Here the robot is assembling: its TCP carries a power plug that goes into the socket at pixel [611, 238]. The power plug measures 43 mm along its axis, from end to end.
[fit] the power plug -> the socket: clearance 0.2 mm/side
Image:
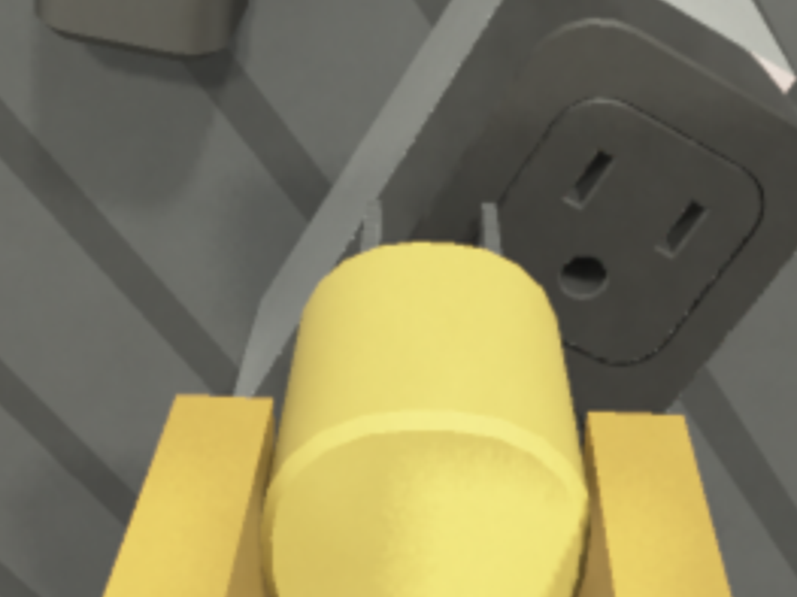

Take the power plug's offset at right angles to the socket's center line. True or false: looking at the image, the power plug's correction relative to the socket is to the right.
True
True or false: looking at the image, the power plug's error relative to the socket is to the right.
False
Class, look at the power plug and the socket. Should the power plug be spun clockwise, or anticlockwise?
clockwise
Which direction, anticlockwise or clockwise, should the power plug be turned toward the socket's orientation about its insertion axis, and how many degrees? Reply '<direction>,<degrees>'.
clockwise,28
